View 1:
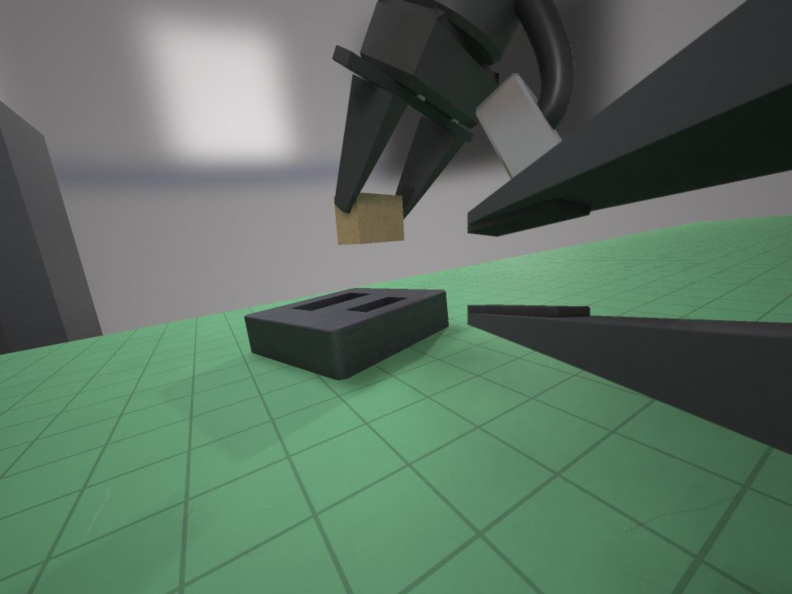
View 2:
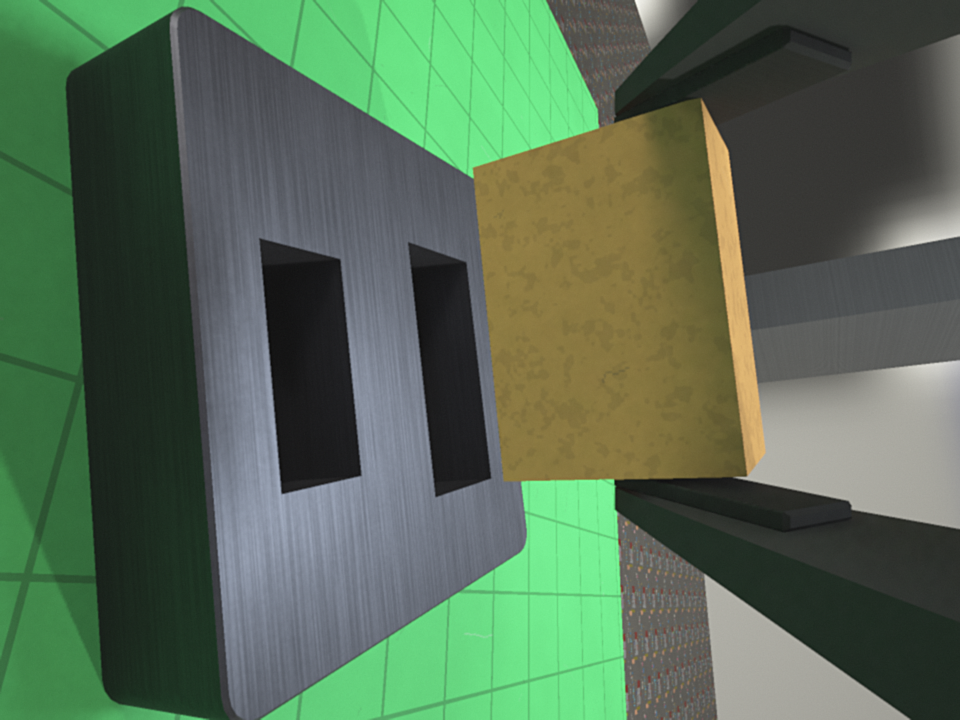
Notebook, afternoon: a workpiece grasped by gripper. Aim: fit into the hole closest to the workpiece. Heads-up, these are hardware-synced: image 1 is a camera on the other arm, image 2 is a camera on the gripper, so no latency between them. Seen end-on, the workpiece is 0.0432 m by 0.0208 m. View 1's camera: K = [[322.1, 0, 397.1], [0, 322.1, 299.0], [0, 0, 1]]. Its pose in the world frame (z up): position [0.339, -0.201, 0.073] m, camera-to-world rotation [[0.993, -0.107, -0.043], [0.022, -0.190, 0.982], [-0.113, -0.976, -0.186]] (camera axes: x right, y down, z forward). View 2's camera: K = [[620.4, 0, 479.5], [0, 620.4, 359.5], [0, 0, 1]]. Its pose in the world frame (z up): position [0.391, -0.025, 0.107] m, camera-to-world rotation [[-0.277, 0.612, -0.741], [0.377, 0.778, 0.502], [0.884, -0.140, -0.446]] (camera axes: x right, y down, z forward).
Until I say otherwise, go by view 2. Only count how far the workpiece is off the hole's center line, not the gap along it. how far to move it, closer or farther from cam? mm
farther, 2.3 mm

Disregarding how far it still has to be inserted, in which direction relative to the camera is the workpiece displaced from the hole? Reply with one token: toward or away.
toward

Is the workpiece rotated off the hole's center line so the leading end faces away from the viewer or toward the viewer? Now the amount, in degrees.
Away, 3°

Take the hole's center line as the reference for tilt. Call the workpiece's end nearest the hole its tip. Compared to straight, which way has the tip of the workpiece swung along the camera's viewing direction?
Away from the camera

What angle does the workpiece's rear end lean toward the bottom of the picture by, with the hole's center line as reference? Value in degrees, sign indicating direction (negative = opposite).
+1

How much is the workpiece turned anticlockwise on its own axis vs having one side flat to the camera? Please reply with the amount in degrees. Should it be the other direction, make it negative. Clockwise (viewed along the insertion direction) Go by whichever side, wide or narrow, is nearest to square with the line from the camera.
-7
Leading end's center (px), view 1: [372, 242]
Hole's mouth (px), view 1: [378, 303]
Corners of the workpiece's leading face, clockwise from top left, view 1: [338, 244], [382, 241], [404, 240], [360, 244]
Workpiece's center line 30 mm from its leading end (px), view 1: [369, 196]
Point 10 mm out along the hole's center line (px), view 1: [376, 289]
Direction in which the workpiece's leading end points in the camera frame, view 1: [0.06, 0.98, 0.20]
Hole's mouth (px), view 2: [313, 365]
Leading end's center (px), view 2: [521, 326]
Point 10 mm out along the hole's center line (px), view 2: [356, 357]
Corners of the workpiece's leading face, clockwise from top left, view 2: [472, 167], [535, 201], [562, 460], [503, 481]
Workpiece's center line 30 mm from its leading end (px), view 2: [732, 292]
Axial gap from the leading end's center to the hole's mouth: 42.9 mm
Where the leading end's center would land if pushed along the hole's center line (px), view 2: [305, 365]
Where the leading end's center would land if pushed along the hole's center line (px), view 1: [380, 303]
